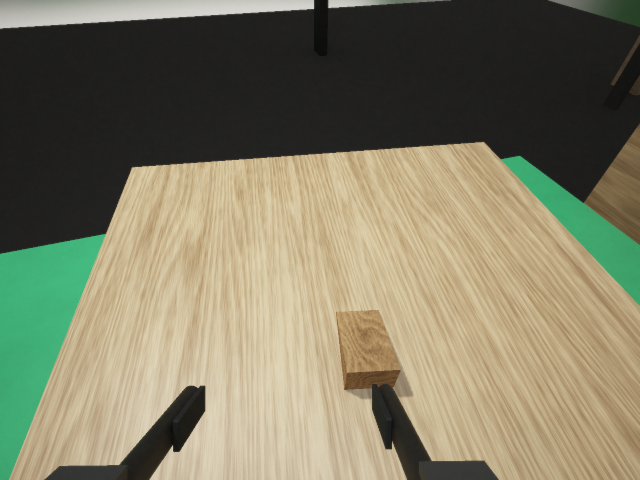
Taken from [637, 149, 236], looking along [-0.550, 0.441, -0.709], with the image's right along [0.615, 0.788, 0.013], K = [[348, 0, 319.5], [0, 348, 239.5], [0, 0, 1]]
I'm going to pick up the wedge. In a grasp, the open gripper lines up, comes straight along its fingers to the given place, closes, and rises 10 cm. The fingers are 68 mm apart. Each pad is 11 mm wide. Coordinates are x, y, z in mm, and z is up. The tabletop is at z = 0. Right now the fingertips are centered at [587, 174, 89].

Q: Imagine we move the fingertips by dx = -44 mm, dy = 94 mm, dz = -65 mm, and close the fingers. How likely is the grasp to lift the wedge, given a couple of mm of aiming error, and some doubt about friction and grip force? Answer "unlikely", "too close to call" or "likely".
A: unlikely

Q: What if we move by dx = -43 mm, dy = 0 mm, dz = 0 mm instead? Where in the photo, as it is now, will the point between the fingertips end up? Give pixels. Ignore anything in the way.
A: [238, 324]

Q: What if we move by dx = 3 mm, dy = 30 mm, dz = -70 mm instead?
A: [340, 414]

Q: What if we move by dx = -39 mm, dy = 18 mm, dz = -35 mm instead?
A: [279, 345]
